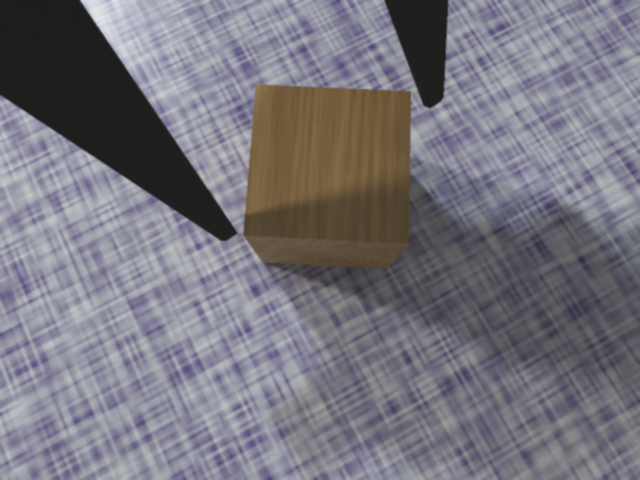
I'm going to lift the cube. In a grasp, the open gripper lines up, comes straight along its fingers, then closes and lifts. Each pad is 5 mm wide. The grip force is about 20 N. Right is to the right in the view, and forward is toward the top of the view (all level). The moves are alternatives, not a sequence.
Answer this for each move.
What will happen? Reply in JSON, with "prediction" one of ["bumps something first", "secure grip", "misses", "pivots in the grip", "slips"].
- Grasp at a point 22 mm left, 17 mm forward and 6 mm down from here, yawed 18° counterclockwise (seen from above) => {"prediction": "slips"}
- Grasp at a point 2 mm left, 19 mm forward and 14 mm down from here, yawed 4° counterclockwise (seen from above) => {"prediction": "slips"}
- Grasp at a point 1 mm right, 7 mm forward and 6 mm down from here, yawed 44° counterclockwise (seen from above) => {"prediction": "secure grip"}
